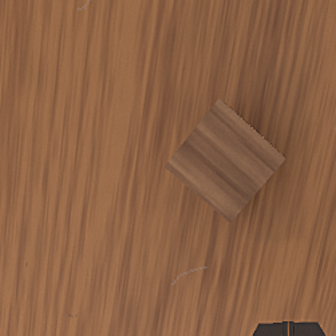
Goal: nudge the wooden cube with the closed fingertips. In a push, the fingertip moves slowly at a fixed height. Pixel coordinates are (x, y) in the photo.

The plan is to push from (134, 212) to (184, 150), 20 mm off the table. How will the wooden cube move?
It slides, and turns clockwise by about 45° (seen from above).
